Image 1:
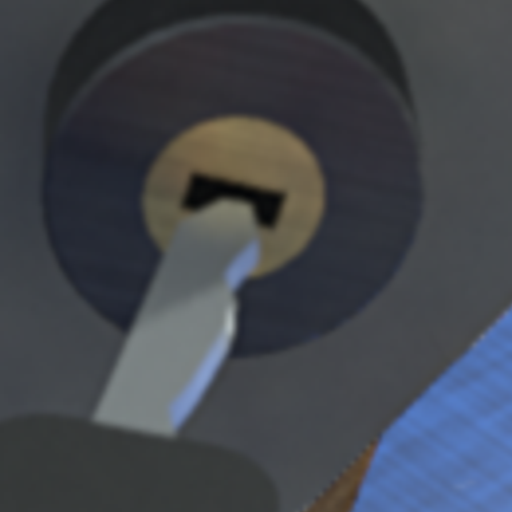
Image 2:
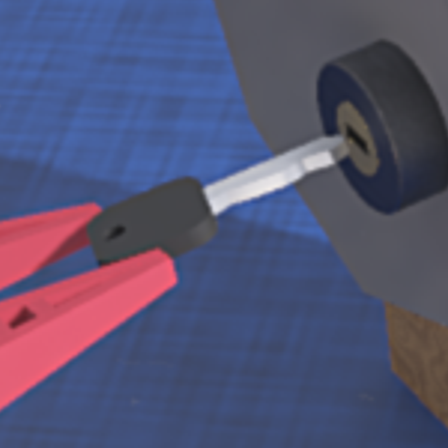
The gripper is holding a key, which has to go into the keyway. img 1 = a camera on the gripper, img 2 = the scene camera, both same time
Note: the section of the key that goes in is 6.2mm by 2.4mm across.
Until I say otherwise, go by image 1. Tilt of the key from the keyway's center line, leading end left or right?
right

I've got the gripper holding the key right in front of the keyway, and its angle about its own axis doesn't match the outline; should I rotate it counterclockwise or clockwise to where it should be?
Rotate it 14° clockwise.

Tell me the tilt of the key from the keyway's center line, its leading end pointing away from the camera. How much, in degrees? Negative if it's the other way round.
-6

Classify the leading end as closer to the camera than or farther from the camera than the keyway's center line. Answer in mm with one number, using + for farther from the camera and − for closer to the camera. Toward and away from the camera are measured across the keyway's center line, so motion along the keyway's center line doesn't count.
0.0
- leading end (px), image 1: [235, 217]
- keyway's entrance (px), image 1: [233, 200]
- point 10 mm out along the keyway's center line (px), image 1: [241, 279]
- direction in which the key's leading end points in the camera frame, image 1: [0.29, -0.75, 0.60]
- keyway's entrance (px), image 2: [357, 139]
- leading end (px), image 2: [345, 144]
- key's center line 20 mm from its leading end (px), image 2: [228, 194]
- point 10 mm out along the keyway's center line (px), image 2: [302, 162]
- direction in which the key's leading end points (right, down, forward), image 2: [0.92, -0.39, 0.07]
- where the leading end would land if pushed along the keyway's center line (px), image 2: [357, 139]
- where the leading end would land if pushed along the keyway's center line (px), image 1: [233, 201]

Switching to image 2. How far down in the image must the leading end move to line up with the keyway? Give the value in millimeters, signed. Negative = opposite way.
0.0
